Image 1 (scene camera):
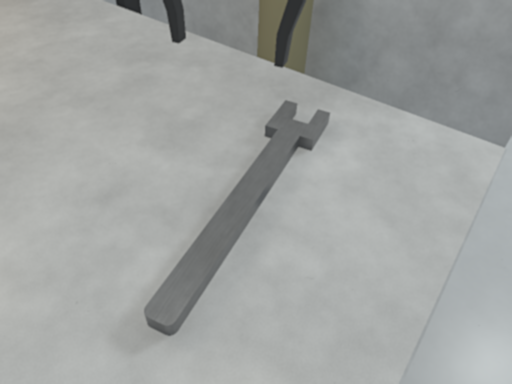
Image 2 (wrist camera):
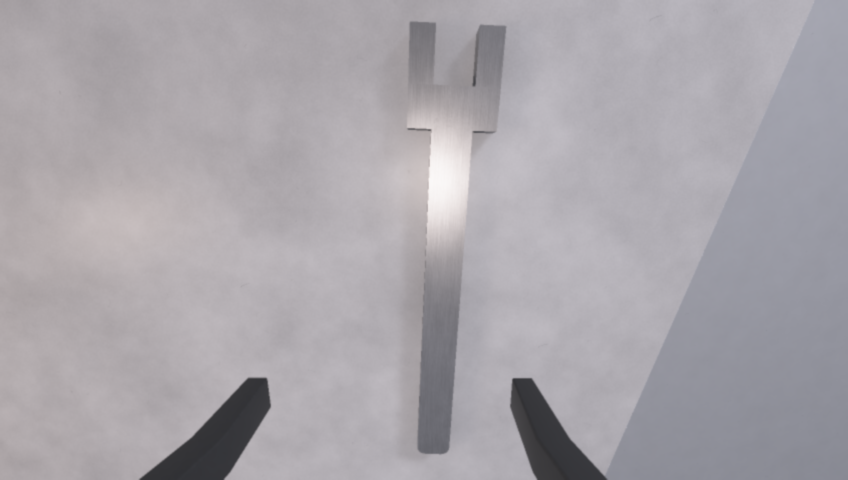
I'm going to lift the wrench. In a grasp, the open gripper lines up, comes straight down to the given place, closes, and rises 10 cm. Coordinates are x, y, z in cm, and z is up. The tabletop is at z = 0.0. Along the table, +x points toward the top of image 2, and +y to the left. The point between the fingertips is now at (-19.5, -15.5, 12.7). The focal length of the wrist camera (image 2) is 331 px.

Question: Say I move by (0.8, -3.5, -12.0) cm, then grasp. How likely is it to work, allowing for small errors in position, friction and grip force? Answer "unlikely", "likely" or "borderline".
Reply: likely

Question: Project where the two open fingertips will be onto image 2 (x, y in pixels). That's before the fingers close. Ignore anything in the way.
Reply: (408, 253) and (518, 253)

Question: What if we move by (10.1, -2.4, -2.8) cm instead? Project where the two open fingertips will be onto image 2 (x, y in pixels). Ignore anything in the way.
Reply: (354, 36) and (590, 36)

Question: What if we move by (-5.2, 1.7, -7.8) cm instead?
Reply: (312, 376) and (438, 377)

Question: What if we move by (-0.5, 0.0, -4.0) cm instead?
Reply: (314, 336) and (485, 336)

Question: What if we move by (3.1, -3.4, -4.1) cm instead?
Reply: (396, 252) and (577, 252)
